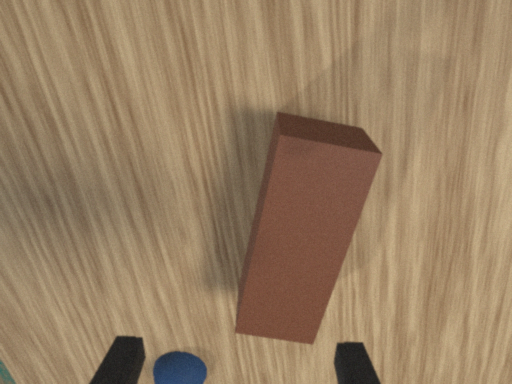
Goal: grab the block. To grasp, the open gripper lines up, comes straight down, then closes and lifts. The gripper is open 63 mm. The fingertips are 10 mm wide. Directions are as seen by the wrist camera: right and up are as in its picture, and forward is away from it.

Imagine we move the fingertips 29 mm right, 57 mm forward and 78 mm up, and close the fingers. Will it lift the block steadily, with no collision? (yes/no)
yes

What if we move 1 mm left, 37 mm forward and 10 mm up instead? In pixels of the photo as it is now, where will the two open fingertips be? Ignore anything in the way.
(167, 289) and (314, 292)

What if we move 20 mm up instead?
(144, 287) and (334, 292)
